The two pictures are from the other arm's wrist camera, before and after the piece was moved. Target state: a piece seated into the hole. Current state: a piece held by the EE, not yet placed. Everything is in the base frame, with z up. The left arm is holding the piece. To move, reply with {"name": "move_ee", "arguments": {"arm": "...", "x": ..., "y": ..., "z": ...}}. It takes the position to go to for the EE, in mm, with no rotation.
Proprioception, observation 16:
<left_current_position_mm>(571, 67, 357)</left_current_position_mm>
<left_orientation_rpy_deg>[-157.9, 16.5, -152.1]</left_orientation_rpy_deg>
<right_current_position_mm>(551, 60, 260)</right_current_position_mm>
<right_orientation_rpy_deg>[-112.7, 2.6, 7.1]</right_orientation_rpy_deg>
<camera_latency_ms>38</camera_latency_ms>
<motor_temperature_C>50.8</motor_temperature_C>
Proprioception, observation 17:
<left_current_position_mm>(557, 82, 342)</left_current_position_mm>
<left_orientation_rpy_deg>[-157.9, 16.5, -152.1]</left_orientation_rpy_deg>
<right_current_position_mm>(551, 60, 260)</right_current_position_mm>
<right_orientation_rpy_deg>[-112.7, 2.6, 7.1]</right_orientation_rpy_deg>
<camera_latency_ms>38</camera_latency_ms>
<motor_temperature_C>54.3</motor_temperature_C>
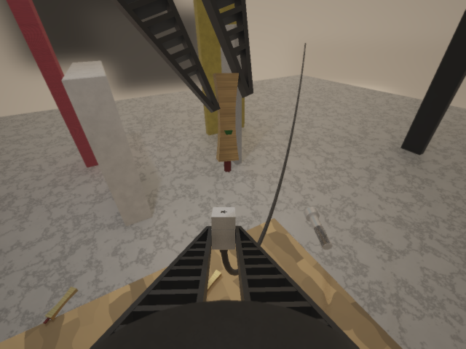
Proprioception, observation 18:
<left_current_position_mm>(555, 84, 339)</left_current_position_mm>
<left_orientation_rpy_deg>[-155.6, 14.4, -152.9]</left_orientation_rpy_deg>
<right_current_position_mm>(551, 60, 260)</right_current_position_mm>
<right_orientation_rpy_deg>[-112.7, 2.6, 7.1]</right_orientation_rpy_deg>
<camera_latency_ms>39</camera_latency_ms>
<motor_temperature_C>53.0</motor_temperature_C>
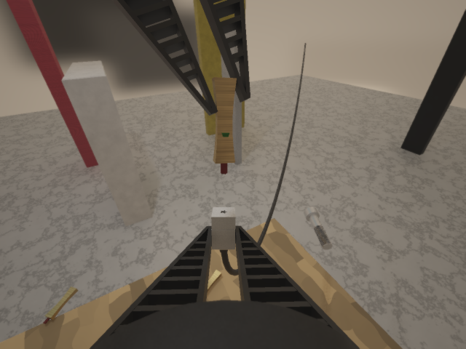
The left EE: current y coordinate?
84 mm
